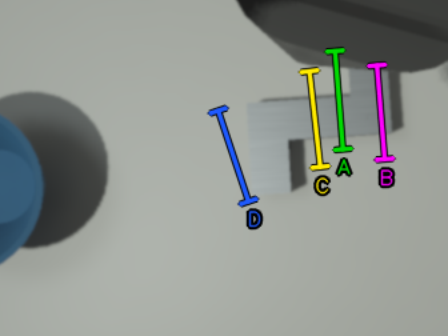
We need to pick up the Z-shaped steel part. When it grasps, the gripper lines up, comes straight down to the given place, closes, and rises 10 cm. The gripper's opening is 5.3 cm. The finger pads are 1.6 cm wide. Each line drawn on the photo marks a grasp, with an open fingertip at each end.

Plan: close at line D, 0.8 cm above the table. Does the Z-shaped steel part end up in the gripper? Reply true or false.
false
